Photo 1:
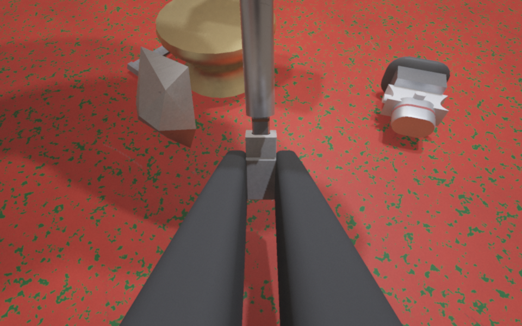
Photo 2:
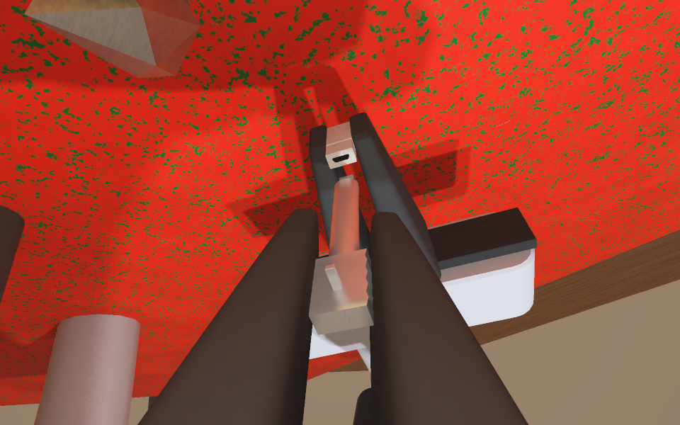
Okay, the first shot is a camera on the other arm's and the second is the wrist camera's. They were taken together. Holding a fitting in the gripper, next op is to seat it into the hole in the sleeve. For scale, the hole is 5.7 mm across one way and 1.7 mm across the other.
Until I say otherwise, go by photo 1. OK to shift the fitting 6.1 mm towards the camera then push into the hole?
Not yet. That move goes the wrong way. Shift the fitting 6.1 mm away from the camera. Then slide it straight in.
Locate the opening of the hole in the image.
(261, 133)
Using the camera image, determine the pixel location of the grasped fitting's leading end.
(261, 133)
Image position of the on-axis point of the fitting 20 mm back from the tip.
(258, 61)
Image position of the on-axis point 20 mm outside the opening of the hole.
(261, 67)
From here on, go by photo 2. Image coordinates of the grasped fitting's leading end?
(346, 177)
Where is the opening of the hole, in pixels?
(341, 158)
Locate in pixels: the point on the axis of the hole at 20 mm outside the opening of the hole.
(341, 189)
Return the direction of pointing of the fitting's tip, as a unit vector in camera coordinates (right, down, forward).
[0.03, -0.56, 0.83]
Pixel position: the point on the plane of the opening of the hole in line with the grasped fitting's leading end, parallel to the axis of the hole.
(346, 173)
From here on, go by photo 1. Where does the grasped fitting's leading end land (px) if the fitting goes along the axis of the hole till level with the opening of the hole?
(261, 142)
